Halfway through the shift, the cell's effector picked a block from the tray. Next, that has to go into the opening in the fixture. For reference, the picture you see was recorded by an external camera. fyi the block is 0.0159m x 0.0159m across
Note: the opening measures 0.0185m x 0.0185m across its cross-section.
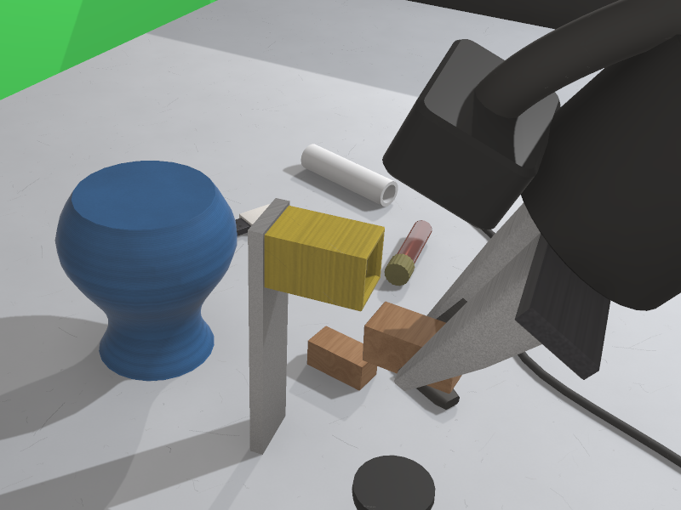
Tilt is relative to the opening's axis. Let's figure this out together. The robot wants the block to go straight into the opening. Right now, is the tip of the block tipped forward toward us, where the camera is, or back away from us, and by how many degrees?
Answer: Back away from us, 8 degrees.
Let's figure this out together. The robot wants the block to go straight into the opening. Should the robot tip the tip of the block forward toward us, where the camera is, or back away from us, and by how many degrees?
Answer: Forward toward us, 8 degrees.
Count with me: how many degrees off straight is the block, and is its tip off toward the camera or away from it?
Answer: 8 degrees, away from the camera.
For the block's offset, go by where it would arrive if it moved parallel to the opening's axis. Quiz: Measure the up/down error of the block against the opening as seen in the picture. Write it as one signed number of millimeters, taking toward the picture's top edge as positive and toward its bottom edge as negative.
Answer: -22 mm
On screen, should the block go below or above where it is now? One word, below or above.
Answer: above
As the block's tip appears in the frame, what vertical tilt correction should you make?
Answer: Tip tilted down
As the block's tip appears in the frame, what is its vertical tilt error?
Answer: Tip tilted up
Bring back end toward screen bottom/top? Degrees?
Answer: Toward screen top, 5°
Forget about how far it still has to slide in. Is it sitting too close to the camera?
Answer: Yes
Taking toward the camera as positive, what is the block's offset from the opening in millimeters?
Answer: 32 mm
